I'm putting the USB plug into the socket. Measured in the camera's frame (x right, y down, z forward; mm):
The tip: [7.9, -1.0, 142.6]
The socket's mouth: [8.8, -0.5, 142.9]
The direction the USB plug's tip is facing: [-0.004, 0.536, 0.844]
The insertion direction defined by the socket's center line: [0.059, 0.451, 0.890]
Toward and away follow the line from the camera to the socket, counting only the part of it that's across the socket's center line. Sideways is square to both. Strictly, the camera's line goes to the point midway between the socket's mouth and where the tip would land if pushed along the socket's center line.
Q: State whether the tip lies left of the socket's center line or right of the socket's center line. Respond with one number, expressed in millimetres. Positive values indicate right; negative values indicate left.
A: -0.8

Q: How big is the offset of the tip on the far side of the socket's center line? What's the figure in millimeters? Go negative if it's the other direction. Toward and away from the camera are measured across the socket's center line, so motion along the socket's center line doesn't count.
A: 0.4

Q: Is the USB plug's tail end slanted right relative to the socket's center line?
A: yes

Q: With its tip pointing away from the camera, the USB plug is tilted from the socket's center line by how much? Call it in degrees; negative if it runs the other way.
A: -6
